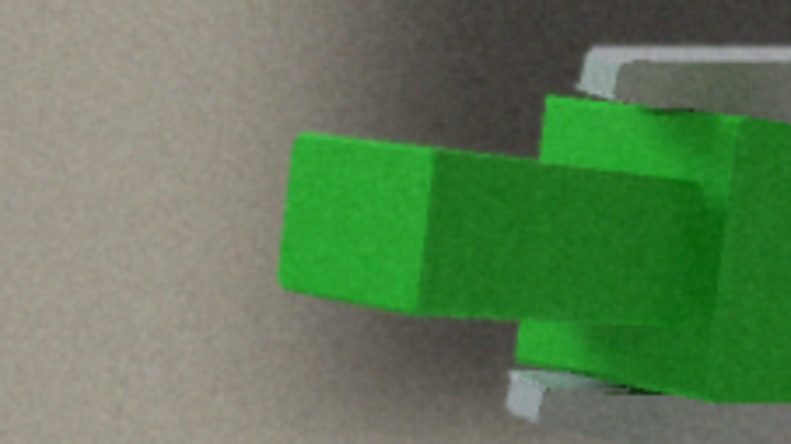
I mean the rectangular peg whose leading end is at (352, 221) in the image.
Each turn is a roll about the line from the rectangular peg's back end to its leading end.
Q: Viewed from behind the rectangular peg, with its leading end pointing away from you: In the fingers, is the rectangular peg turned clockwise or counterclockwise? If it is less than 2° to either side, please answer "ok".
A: clockwise

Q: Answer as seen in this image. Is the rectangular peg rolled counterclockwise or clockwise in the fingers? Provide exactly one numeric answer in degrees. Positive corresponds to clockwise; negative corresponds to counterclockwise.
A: -8.7

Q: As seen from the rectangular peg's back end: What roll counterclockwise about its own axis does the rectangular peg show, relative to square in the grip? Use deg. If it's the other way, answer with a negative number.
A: -8.7

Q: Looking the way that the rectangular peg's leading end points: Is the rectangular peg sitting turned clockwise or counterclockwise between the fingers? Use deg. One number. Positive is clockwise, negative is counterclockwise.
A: 8.7
